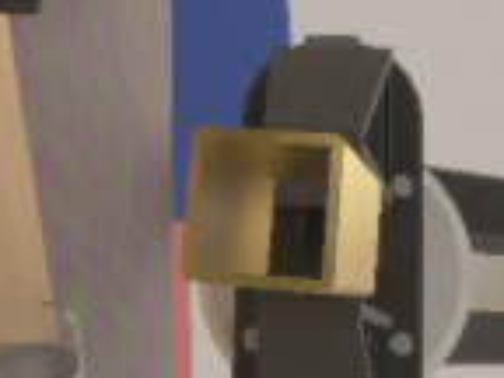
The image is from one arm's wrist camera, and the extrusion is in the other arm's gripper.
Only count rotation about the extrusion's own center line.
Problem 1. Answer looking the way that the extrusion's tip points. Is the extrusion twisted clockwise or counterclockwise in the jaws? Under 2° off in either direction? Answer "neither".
counterclockwise

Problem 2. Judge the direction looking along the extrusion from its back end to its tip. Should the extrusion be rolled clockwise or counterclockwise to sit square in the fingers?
clockwise

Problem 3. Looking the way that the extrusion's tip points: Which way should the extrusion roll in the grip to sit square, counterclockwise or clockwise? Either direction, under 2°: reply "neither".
clockwise
